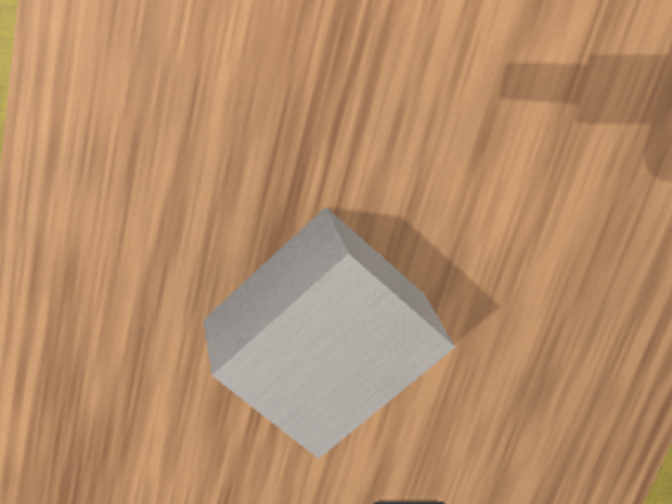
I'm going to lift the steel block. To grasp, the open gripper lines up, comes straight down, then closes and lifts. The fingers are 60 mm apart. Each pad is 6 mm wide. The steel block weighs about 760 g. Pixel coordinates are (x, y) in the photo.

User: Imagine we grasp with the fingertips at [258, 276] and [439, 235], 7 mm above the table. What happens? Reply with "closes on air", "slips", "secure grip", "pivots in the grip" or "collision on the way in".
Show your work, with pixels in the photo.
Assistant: Way in: a finger hits the steel block at [268, 328].
Answer: collision on the way in
